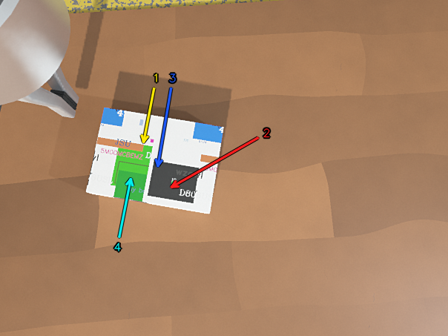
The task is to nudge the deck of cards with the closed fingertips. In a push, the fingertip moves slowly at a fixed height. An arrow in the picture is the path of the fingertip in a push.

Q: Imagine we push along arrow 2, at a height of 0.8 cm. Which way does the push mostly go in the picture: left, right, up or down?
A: left

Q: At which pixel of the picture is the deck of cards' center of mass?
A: (156, 161)

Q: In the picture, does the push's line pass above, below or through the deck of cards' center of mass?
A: Below it

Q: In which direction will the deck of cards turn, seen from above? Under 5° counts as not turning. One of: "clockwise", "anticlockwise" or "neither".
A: clockwise
